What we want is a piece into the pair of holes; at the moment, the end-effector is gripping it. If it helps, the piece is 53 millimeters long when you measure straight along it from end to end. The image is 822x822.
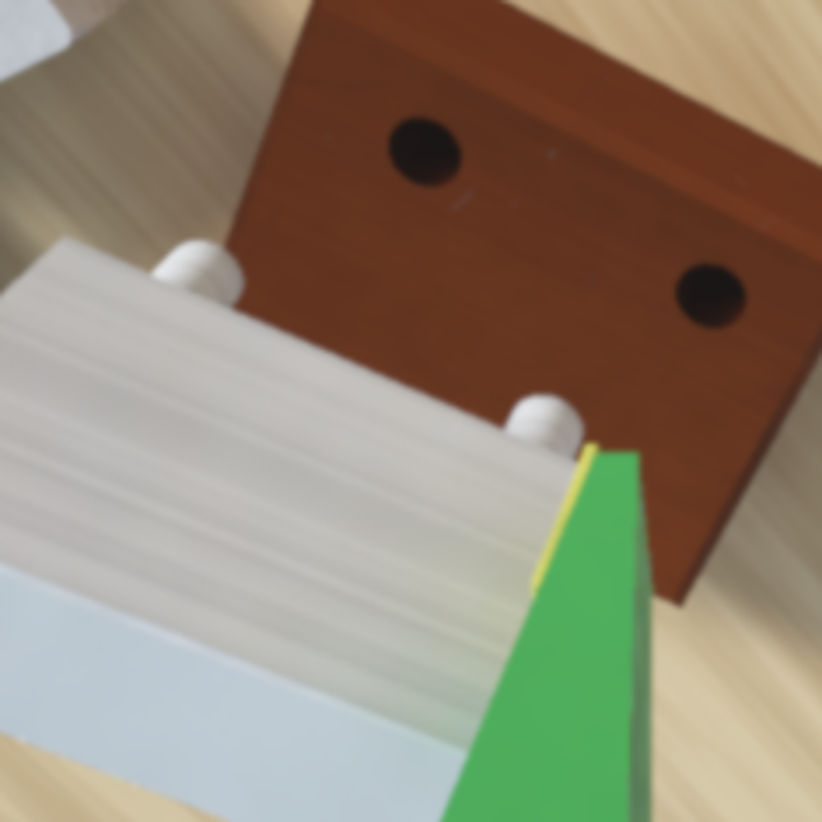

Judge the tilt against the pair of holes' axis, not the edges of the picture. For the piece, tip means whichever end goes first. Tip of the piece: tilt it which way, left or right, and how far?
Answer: 4° to the right
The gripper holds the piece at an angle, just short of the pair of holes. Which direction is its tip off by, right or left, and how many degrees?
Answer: Left, 4 degrees
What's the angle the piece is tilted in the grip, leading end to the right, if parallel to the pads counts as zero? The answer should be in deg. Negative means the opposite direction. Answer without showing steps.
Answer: 0
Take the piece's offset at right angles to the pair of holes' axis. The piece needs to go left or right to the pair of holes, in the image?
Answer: Right
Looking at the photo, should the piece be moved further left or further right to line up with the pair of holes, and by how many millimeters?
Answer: Further right, 8.0 mm
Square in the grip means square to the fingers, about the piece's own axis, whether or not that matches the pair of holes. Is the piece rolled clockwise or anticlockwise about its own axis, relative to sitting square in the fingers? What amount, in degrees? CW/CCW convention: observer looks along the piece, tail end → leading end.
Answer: Clockwise, 28 degrees
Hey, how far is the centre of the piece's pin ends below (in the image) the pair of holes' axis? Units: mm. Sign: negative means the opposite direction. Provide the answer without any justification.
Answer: -1.6
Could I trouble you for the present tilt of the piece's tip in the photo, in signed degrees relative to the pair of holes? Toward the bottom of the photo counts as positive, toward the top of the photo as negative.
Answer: +3°
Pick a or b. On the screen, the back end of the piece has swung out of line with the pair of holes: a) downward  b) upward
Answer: b
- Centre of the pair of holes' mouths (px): (570, 225)
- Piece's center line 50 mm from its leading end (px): (164, 687)
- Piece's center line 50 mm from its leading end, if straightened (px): (116, 716)
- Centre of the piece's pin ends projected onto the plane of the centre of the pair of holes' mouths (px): (484, 207)
